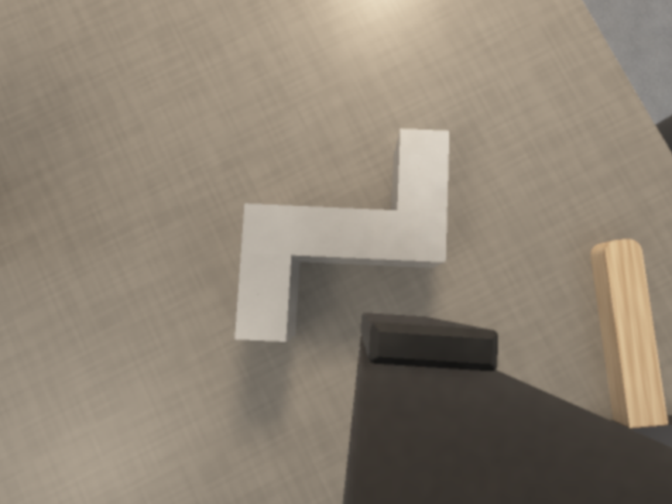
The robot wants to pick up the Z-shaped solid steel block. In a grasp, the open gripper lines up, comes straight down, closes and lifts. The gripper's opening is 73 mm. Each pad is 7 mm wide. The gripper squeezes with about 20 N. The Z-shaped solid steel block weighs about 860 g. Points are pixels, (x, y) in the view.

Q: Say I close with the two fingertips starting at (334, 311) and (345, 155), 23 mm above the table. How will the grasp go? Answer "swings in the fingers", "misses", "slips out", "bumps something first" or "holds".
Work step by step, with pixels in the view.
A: Way in: clear.
The fingers overlap it by 7 mm from their tips.
Width at the pads: 21 mm
Once gripped, the pads press on it head-on.
Weight: about 860 g
Center of mass: (345, 238), 2 mm horizontally from the middle of where it's gripped
The pads can hold that.
Answer: holds
